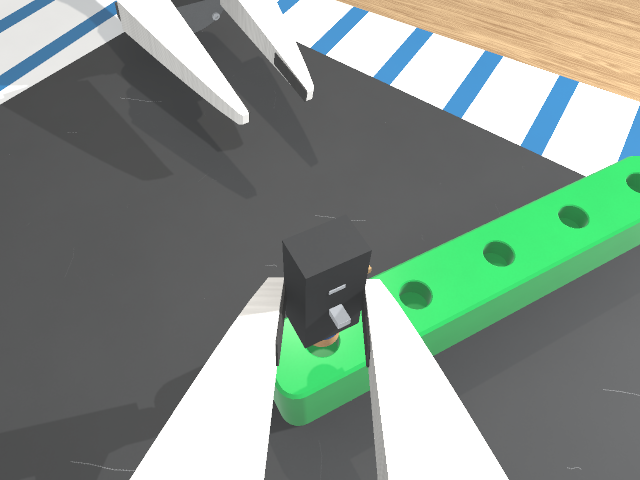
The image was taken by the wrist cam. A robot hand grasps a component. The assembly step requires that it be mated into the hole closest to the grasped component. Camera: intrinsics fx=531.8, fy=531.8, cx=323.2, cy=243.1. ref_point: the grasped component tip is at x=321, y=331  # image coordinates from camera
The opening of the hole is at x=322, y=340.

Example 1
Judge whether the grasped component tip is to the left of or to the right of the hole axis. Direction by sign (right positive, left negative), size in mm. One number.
-0.3
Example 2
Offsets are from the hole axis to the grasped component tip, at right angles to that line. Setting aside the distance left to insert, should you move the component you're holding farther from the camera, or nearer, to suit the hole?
Farther
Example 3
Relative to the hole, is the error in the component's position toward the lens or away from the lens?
Toward the lens
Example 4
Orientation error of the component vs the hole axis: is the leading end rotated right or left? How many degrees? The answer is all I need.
left, 1°
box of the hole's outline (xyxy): [304, 325, 338, 356]
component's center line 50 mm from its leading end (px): x=326, y=247
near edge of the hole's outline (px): x=321, y=356
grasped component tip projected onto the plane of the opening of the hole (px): x=321, y=350
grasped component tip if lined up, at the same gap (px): x=322, y=320
